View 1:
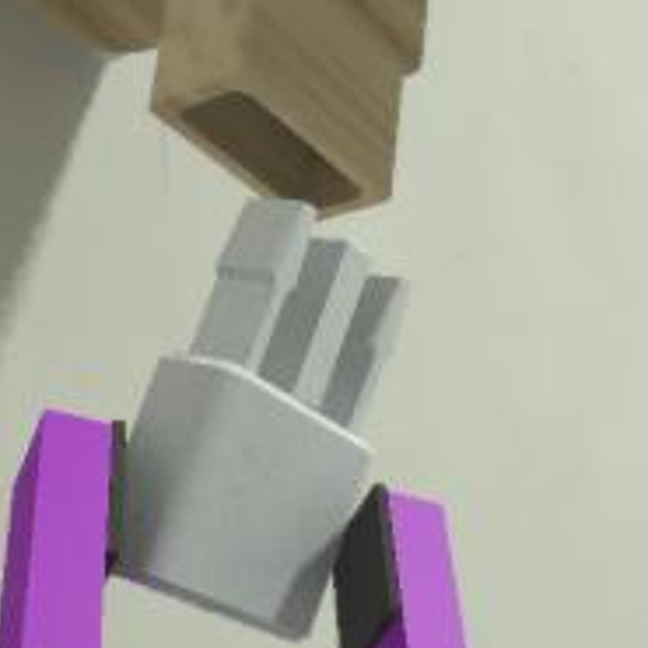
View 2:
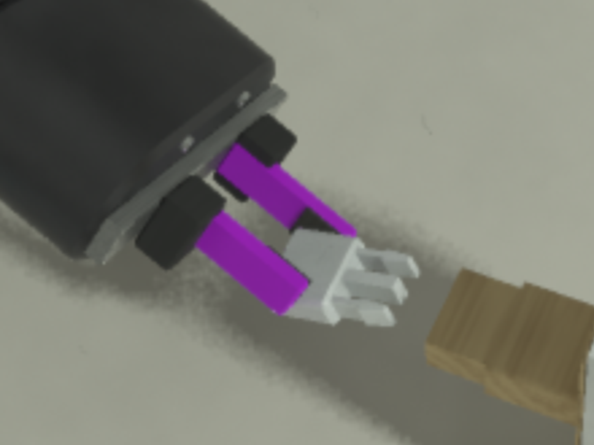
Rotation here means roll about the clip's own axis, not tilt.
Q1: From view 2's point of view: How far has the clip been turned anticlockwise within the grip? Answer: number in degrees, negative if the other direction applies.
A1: 30

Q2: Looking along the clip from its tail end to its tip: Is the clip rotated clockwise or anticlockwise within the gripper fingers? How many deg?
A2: Clockwise, 30°

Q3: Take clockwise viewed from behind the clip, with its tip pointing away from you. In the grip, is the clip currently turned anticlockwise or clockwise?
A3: Clockwise
